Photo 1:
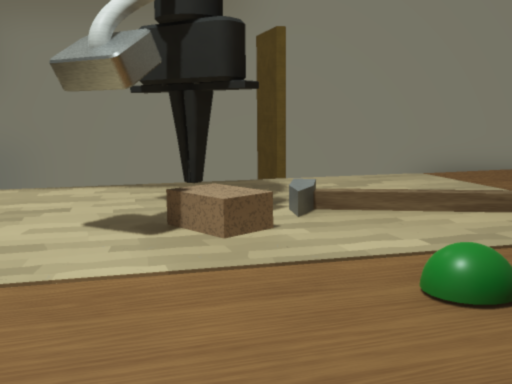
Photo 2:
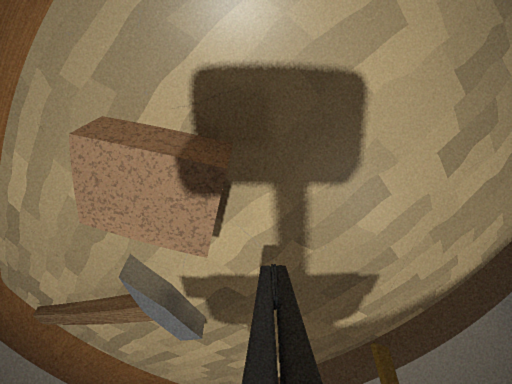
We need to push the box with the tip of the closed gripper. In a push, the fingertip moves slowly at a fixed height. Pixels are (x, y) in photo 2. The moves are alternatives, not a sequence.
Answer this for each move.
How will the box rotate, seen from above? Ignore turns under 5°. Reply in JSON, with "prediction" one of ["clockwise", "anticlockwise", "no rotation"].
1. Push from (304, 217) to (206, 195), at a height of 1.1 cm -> {"prediction": "no rotation"}
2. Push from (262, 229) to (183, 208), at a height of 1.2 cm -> {"prediction": "clockwise"}
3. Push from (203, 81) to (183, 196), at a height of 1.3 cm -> {"prediction": "clockwise"}
